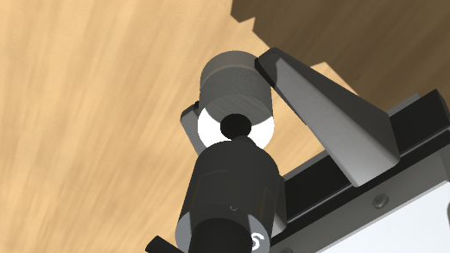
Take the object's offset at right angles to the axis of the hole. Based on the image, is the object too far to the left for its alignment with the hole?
No

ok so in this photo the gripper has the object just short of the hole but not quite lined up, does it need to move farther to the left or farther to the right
farther to the left

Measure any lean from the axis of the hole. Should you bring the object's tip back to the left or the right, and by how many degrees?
The left, 8°

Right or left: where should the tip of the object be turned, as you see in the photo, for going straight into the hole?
left

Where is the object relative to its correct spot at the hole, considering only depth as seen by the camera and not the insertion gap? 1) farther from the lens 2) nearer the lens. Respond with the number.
1

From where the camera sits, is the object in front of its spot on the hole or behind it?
behind
